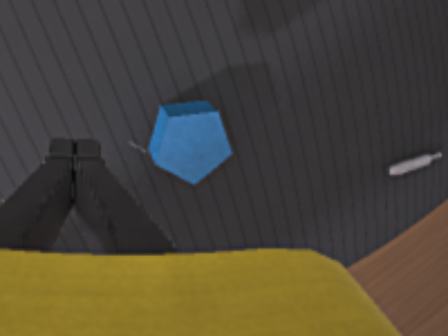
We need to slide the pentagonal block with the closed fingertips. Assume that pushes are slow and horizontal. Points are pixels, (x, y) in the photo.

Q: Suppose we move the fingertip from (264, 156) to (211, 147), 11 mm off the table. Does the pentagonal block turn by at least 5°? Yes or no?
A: No

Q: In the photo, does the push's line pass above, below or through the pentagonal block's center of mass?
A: Through it

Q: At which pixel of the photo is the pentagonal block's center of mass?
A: (189, 139)

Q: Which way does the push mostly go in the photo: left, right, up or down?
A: left
